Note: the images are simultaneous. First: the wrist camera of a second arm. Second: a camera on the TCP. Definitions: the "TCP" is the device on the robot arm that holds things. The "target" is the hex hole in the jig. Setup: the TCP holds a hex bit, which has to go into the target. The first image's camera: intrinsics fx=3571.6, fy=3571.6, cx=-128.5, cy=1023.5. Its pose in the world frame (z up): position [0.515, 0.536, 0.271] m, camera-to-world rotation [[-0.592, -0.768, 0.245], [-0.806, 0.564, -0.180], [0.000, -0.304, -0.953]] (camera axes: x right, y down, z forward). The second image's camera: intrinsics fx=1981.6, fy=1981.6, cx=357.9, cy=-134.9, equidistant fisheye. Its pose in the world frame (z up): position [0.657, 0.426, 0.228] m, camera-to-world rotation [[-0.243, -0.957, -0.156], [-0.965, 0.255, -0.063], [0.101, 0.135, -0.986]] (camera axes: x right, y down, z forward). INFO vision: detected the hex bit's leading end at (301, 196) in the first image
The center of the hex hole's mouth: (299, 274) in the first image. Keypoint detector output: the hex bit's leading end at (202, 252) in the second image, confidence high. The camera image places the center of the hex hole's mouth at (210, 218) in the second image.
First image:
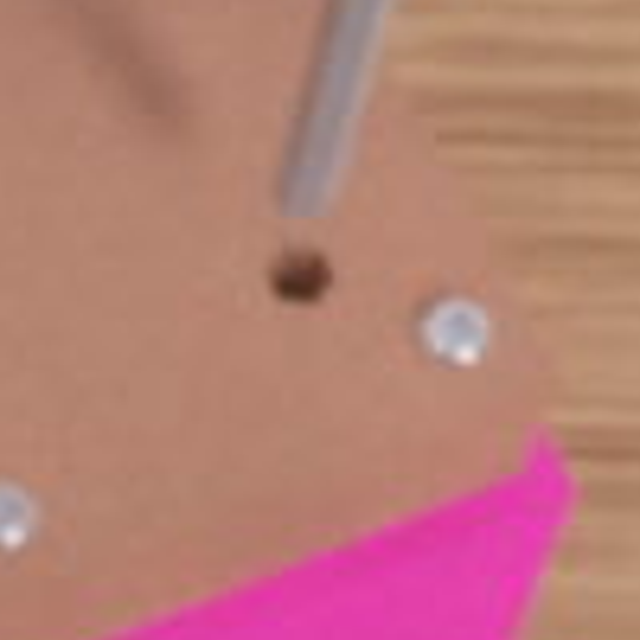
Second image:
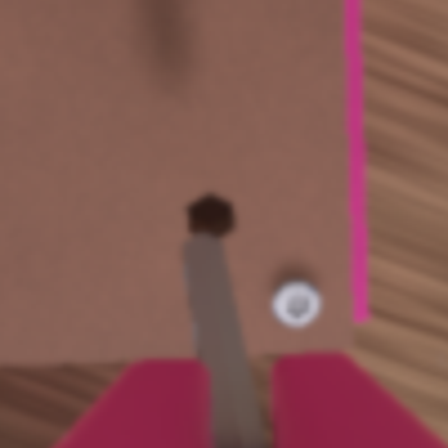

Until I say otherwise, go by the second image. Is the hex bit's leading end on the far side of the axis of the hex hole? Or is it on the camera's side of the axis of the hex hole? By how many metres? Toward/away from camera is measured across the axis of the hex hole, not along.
0.000 m
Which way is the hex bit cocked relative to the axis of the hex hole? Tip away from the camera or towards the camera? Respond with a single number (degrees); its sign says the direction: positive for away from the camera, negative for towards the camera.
-1
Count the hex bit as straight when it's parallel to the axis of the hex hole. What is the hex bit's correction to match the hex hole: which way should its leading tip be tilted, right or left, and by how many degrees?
Right, 2 degrees
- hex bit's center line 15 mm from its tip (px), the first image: (337, 72)
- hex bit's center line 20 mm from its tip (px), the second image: (217, 335)
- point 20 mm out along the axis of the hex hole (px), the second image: (217, 289)
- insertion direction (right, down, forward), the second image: [-0.10, -0.14, 0.99]
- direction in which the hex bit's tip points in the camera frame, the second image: [-0.14, -0.15, 0.98]
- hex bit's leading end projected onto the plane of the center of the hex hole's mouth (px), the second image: (199, 216)
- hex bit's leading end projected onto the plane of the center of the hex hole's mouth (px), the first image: (284, 276)
